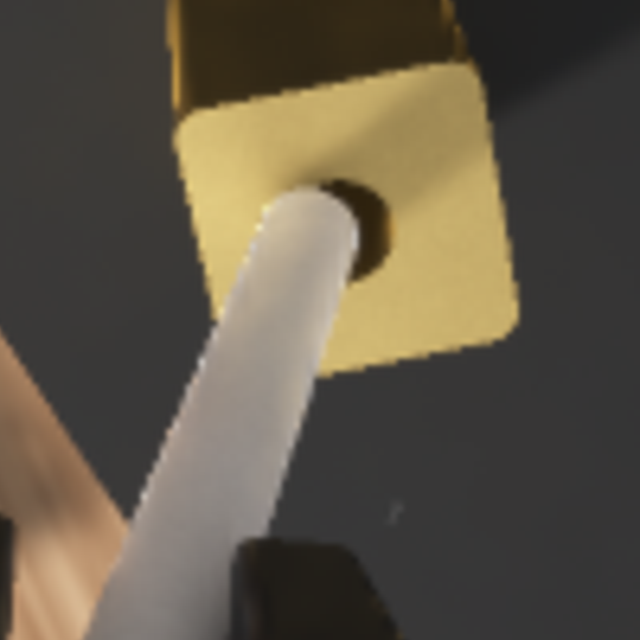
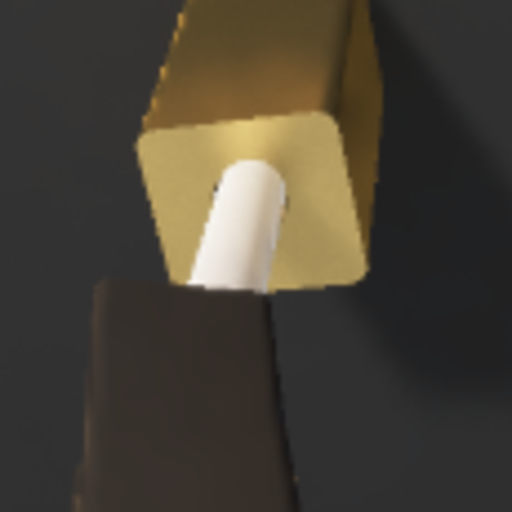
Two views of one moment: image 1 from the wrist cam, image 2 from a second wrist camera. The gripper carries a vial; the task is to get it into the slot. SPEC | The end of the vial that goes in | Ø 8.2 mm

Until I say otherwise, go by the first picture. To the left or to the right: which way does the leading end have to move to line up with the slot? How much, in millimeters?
Right, 2 mm
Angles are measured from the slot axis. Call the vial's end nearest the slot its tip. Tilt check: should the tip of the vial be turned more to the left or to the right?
left
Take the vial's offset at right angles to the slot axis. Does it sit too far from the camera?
No.
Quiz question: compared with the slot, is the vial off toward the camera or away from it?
Toward it
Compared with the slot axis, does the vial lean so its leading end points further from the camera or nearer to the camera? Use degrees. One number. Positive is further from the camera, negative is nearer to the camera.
4
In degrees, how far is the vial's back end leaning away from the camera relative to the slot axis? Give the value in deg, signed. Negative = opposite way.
-4
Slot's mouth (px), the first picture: (339, 233)
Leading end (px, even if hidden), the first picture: (310, 231)
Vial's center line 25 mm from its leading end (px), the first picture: (264, 353)
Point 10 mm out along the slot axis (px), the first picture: (348, 281)
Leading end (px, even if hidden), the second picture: (253, 188)
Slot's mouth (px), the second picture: (249, 201)
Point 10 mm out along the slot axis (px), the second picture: (239, 246)
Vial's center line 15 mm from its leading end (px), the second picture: (241, 234)
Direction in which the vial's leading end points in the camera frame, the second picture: [0.13, -0.27, 0.95]
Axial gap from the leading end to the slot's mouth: 1 mm
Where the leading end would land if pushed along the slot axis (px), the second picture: (254, 184)
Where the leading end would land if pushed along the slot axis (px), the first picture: (309, 227)
